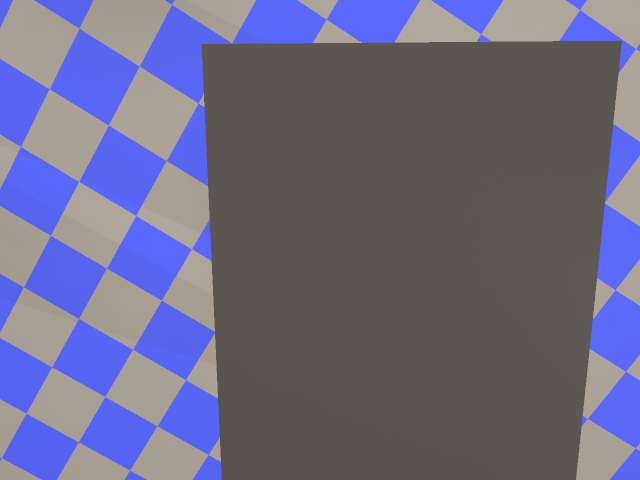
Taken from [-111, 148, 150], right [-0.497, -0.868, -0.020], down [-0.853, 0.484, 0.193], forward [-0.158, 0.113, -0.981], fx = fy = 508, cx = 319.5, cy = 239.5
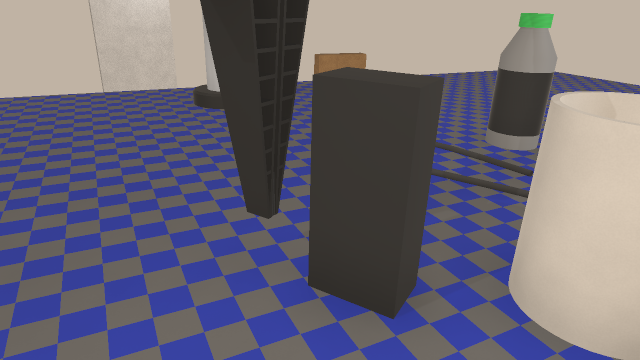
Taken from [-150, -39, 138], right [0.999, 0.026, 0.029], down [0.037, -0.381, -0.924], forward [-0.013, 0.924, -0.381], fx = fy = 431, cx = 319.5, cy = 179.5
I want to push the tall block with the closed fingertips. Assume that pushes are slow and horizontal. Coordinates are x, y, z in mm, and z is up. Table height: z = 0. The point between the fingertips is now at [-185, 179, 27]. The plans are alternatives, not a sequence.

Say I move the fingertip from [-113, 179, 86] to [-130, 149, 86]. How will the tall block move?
It starts to tip over.

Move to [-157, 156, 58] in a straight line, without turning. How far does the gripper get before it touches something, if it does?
About 38 mm

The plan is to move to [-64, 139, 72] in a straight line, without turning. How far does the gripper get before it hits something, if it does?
About 30 mm
